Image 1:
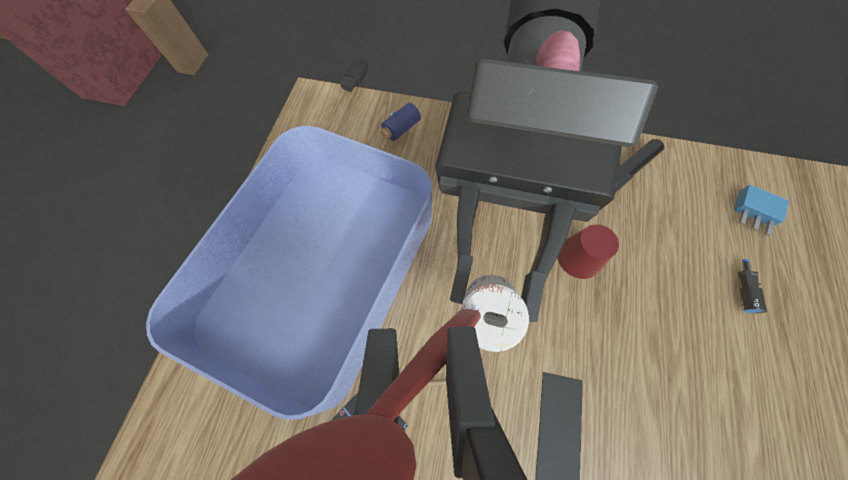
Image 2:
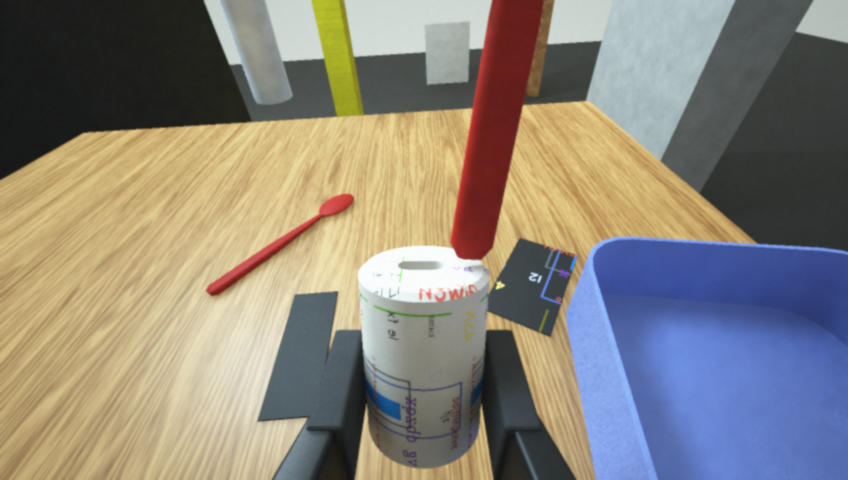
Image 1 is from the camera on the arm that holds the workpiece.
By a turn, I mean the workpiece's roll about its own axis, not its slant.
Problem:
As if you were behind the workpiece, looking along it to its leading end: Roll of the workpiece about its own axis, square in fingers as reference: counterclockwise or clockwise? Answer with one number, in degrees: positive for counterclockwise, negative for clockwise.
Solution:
-1
